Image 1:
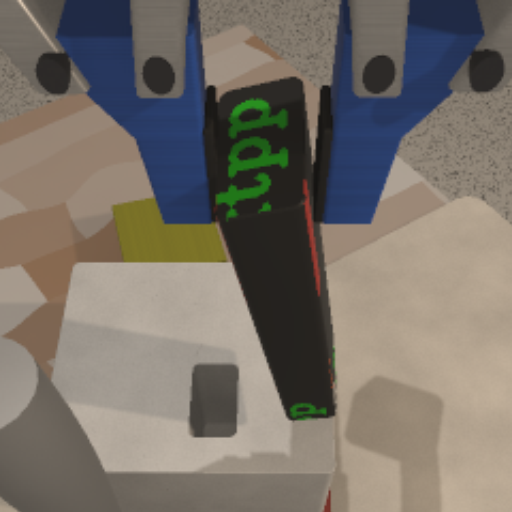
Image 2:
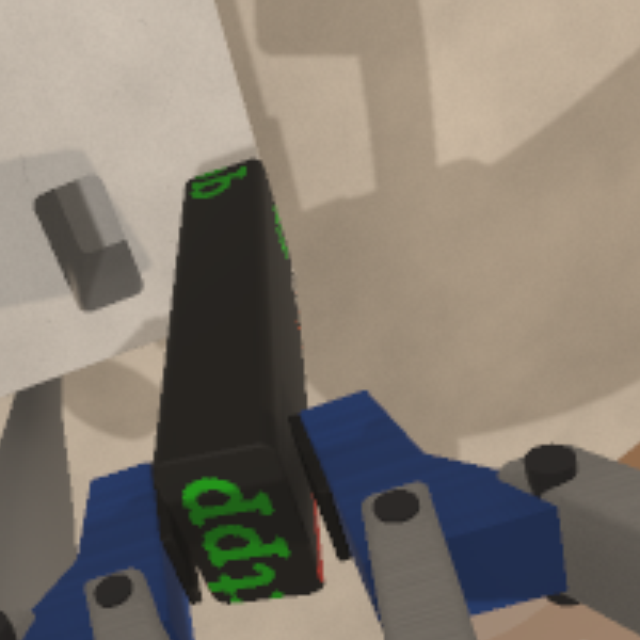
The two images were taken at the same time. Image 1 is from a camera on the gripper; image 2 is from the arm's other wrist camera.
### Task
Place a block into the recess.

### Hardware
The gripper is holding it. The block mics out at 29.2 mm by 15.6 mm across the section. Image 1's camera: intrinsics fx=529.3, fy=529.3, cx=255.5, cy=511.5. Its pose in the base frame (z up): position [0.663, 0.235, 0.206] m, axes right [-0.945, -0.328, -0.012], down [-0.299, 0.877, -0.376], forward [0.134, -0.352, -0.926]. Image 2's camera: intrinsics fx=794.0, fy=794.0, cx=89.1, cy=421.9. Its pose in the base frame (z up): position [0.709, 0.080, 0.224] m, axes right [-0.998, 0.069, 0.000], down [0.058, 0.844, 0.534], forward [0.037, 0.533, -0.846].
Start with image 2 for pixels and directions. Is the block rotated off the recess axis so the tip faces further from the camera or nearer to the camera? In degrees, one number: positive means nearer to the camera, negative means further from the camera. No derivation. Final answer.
8

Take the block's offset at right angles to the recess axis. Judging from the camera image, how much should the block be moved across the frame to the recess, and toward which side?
31.7 mm toward the left

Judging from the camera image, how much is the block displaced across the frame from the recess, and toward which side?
31.7 mm toward the right

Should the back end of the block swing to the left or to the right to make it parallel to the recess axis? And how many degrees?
right, 10°
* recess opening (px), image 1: (214, 399)
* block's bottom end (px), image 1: (310, 376)
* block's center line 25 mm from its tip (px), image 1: (299, 329)
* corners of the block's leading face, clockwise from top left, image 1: (284, 338), (333, 332), (337, 417), (286, 422)
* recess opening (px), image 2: (89, 246)
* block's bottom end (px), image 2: (241, 233)
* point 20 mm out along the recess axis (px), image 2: (89, 280)
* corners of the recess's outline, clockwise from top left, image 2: (29, 199), (98, 170), (146, 291), (81, 315)
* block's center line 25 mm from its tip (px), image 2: (241, 303)
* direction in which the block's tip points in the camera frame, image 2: [0.14, -0.67, 0.73]
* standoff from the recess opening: 17.3 mm
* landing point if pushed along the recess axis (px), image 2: (228, 207)
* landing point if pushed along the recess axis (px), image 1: (306, 407)

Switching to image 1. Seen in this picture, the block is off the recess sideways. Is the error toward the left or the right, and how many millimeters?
Toward the right, 31.5 mm

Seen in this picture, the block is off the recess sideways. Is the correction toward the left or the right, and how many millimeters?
Toward the left, 31.5 mm
